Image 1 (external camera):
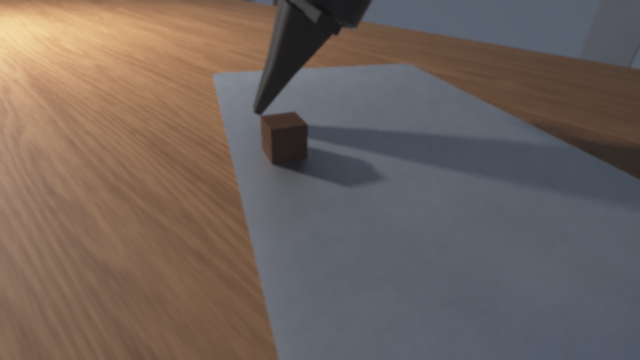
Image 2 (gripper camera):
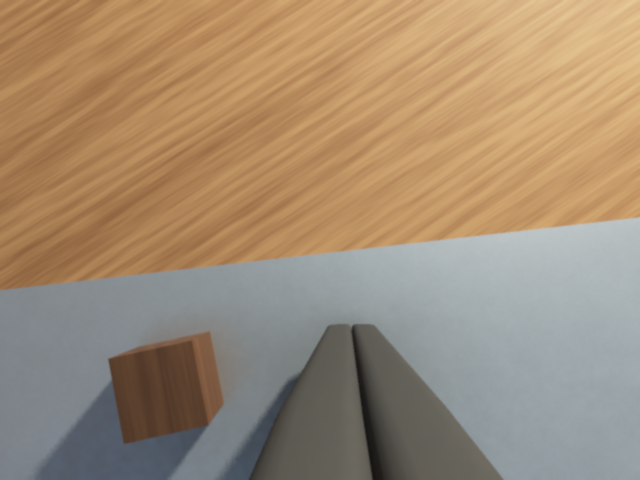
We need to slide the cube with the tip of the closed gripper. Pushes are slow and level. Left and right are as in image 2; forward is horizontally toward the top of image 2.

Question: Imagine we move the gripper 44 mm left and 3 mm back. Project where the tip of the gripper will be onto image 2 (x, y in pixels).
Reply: (194, 340)

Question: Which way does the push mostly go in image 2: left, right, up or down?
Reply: left

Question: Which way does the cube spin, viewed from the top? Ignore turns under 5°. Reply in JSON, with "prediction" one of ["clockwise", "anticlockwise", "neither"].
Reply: {"prediction": "anticlockwise"}

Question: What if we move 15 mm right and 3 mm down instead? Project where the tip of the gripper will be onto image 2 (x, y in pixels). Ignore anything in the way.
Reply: (402, 329)
